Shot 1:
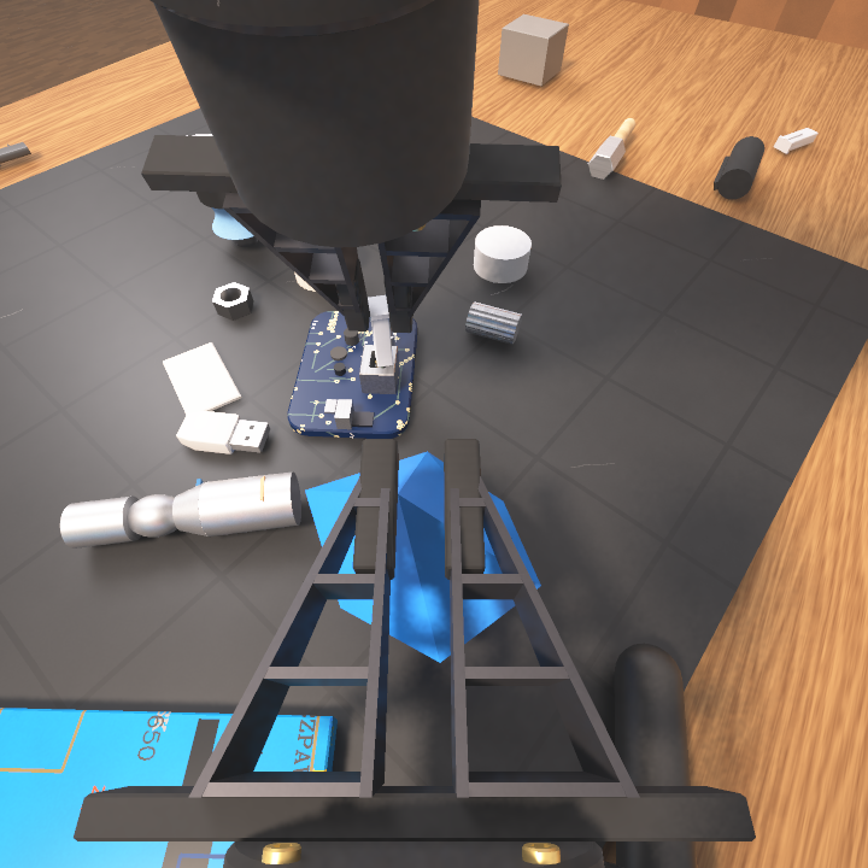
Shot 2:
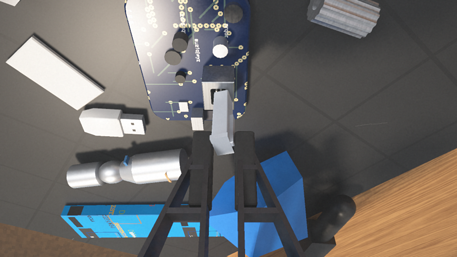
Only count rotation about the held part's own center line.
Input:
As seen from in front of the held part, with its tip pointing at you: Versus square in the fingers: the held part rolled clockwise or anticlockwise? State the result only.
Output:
clockwise
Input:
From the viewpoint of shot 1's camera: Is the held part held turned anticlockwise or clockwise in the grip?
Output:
anticlockwise
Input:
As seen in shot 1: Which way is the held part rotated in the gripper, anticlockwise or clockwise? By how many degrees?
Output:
15° anticlockwise
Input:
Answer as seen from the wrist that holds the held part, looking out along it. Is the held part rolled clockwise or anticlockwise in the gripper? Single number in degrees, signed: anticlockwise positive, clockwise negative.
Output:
15
